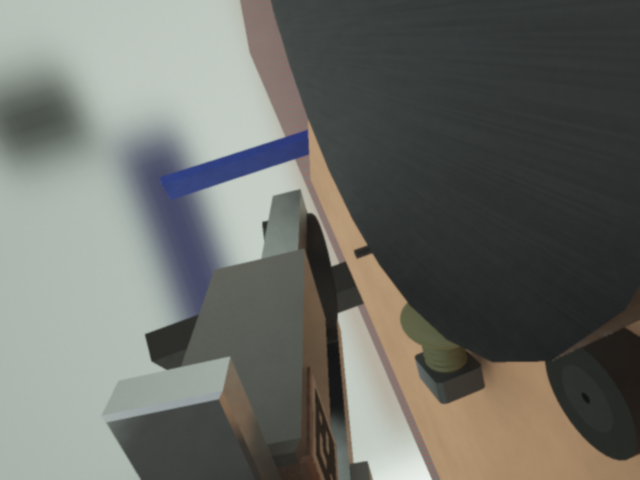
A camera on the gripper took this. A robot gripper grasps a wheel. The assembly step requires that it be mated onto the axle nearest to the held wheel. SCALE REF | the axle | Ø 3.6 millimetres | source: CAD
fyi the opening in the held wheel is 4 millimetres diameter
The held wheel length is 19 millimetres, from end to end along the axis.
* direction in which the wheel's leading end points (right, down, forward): [0.97, -0.19, 0.13]
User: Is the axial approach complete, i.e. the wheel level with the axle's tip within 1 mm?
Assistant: no
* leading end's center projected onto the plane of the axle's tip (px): [358, 257]
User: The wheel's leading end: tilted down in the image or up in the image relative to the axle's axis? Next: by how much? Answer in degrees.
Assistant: down, 8.6 degrees
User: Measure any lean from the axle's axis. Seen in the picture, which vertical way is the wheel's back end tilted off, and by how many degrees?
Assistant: Up, 8.6°
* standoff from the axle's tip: 13.8 mm
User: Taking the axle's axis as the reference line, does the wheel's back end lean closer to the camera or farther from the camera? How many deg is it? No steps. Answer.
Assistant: closer, 0.8 degrees
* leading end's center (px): [323, 270]
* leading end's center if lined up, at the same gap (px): [321, 266]
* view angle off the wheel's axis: 82.1 degrees
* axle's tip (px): [355, 254]
